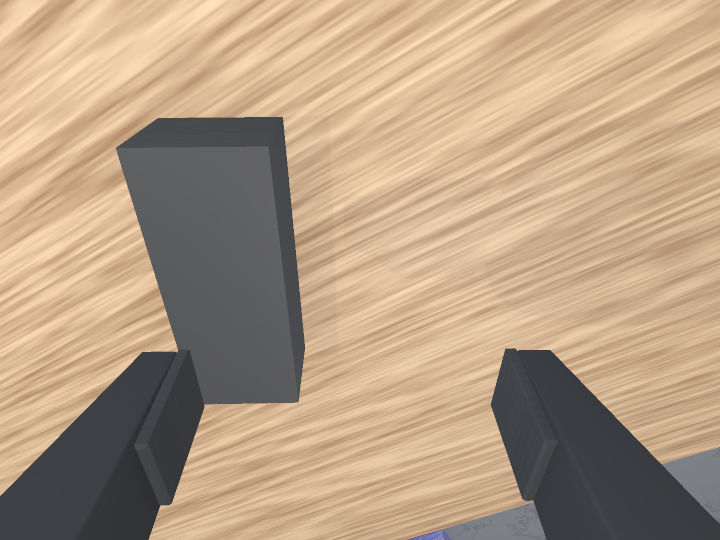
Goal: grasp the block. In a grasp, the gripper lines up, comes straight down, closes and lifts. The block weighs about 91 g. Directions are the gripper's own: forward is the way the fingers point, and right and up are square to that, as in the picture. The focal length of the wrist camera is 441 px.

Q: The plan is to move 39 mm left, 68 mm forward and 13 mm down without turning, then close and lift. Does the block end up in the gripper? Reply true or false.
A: true

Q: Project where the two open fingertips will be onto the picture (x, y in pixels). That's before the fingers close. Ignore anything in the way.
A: [148, 256] and [323, 256]

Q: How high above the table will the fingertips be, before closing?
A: 6 mm

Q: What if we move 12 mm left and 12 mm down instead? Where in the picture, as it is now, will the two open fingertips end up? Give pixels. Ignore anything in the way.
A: [150, 418] and [430, 415]

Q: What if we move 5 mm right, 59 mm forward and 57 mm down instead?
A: [282, 367] and [438, 367]

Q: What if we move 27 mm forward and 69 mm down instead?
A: [259, 462] and [437, 460]

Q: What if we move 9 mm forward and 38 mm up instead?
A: [172, 183] and [522, 185]

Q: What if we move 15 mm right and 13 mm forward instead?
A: [283, 334] and [547, 333]

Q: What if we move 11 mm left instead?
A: [142, 378] and [443, 376]

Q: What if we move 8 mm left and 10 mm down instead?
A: [168, 412] and [450, 410]

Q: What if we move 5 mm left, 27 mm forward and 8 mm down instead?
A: [213, 322] and [443, 322]
